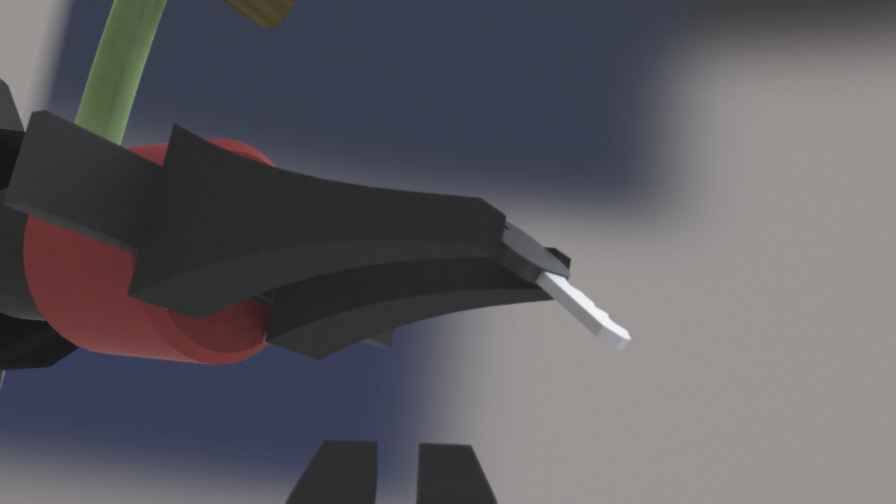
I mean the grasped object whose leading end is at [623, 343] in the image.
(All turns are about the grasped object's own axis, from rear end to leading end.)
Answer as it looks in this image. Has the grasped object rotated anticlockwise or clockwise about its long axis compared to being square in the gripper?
anticlockwise

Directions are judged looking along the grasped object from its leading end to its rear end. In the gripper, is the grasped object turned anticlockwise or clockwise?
anticlockwise

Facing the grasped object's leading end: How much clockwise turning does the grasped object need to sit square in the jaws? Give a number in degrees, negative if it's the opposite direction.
7.2
